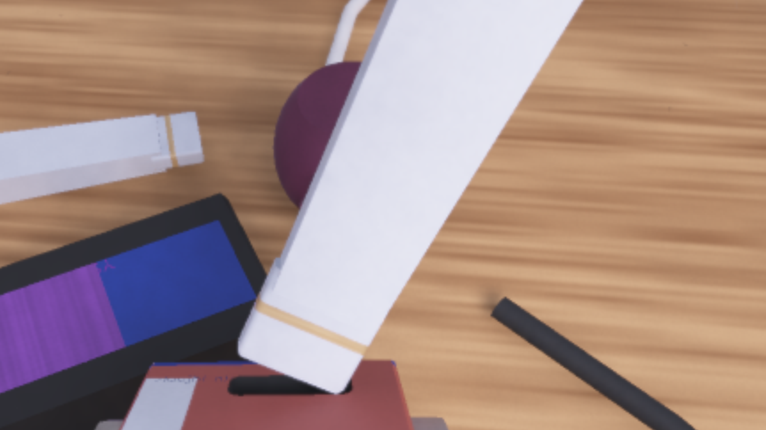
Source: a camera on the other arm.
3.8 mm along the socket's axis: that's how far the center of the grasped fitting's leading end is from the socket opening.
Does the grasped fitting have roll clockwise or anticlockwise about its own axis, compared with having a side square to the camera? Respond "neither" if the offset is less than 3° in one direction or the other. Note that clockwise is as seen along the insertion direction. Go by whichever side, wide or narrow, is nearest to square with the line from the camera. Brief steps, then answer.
Across its tip, its midline runs from (239, 347) to (338, 387)
Square to the camera, that would run from (241, 343) to (337, 393)
So it's rolled about 12° anticlockwise
Answer: anticlockwise
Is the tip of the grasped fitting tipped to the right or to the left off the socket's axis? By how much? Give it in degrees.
26° left
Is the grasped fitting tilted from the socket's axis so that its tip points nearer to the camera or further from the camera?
further
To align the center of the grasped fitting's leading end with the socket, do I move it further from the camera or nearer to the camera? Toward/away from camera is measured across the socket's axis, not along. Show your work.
Tip at (289, 368), socket at (290, 384)
Gap along the axis ≈ 3.8 mm
Pushed straight in, it lands at (290, 390)
Its miss has a component of 5.2 px nearer to the camera
Scale that way ≈ 2.96 px/mm
Offset = 5.2 / 2.96 = 1.8 mm
Answer: further
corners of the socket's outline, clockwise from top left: (230, 375), (350, 374), (353, 394), (225, 396)
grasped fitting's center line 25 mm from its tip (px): (365, 219)
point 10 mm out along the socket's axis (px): (288, 325)
